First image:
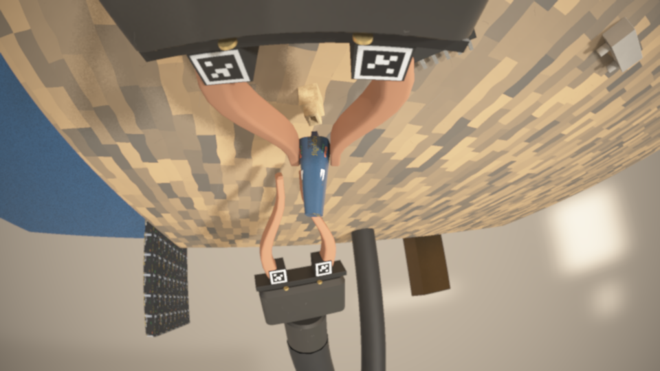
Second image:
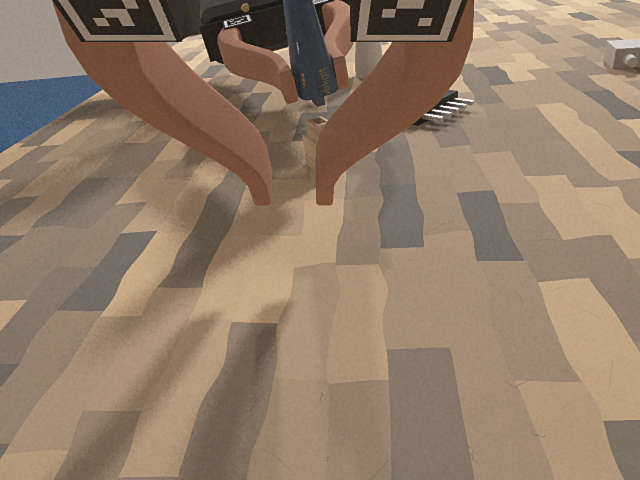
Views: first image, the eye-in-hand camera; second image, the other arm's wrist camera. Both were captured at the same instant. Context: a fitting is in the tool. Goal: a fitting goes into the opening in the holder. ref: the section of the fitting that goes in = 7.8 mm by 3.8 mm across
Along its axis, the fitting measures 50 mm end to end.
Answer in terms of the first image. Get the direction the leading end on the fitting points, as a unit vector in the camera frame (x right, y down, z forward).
[0.00, -0.96, 0.27]

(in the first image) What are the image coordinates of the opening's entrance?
(313, 120)

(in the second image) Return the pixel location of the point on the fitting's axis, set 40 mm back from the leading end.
(299, 12)

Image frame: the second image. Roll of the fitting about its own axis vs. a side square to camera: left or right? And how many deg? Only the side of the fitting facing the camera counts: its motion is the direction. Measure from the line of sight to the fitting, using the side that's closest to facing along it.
Can't tell exactly from this view: somewhere between 7° right and 35° right. A closer look or another angle would help.

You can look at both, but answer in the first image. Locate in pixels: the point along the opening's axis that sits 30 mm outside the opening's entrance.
(317, 163)

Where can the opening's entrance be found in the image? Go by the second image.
(318, 120)

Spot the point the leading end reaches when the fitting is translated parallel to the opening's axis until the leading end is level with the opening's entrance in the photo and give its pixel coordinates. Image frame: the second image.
(320, 121)

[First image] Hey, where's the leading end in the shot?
(315, 133)

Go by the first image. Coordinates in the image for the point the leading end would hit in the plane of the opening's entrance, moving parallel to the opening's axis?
(314, 122)

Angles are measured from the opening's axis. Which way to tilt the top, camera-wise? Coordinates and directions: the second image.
Away from the camera.

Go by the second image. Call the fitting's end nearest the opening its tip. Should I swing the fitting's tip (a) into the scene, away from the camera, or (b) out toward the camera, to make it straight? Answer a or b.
b

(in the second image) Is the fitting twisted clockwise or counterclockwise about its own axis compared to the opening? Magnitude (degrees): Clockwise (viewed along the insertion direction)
Unclear from this view: probably between 16° clockwise and 12° counterclockwise. I'd look again from closer, or from another side.

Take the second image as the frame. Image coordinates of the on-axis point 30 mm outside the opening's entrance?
(311, 54)

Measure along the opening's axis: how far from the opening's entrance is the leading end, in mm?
9 mm

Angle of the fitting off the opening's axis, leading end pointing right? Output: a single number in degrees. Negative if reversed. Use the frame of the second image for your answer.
+5

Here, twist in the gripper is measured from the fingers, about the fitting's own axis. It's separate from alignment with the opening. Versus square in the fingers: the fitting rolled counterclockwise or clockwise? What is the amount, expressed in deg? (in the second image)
Can't tell exactly from this view: probably between 1° counterclockwise and 29° counterclockwise. A closer look or another angle would help.

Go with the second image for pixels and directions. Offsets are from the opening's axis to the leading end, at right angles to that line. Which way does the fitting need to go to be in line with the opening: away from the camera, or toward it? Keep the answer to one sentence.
It needs to go away from the camera.

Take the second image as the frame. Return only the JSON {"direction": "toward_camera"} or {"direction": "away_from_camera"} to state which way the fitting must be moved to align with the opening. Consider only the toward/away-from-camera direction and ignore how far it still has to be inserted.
{"direction": "away_from_camera"}

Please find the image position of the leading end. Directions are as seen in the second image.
(318, 103)

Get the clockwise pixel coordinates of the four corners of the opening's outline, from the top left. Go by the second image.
(310, 119), (319, 117), (327, 122), (317, 124)

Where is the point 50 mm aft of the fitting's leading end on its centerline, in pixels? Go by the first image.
(313, 214)

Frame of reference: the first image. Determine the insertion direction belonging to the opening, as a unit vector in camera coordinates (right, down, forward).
[-0.11, -0.93, 0.36]
